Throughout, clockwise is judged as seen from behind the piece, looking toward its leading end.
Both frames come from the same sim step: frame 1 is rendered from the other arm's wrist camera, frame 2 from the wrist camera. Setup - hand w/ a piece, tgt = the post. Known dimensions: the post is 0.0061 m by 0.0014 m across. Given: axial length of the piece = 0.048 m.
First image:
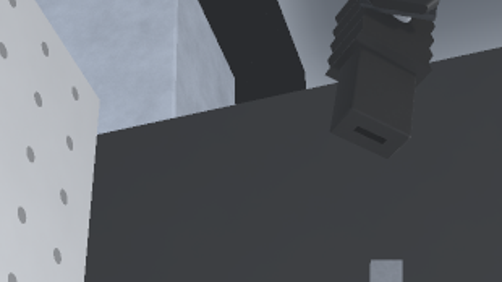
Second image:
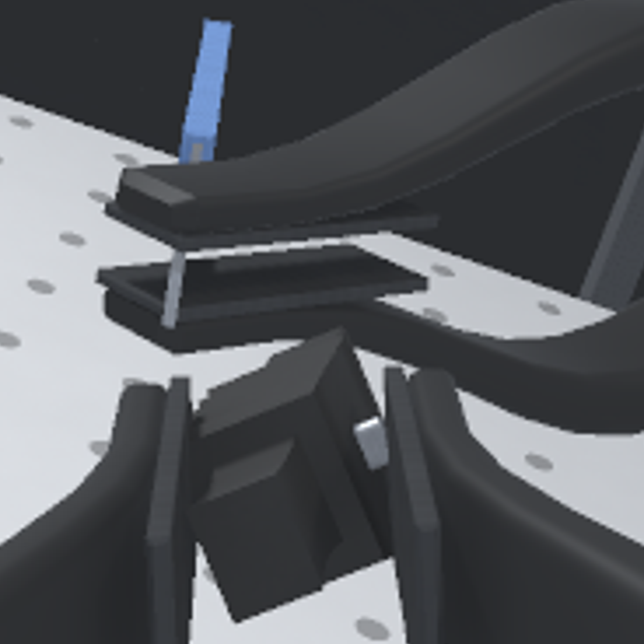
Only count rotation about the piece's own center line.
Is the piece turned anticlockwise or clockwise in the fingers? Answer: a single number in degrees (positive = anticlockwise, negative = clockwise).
21
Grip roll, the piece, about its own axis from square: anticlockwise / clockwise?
Anticlockwise
